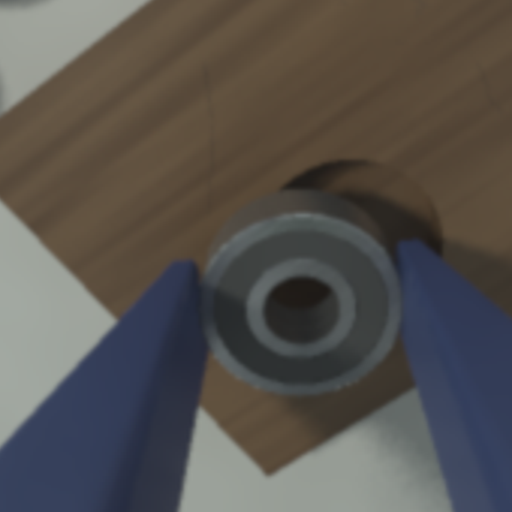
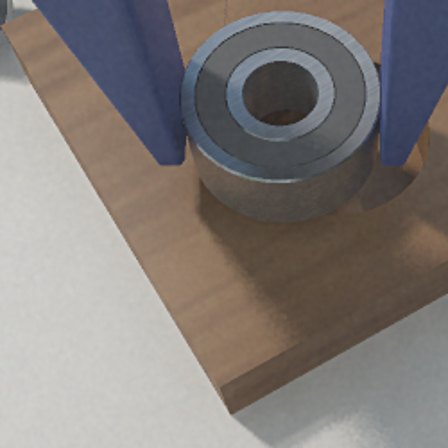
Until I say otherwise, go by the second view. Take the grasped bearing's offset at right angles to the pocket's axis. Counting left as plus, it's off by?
8.6 mm

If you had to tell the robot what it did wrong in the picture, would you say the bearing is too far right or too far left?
I'd say it's too far left.

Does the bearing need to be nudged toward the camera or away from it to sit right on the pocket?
Away from it

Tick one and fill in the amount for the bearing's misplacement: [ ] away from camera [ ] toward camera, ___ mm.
Toward camera, 2.6 mm

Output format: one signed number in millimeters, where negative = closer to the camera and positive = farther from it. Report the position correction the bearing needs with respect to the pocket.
2.6
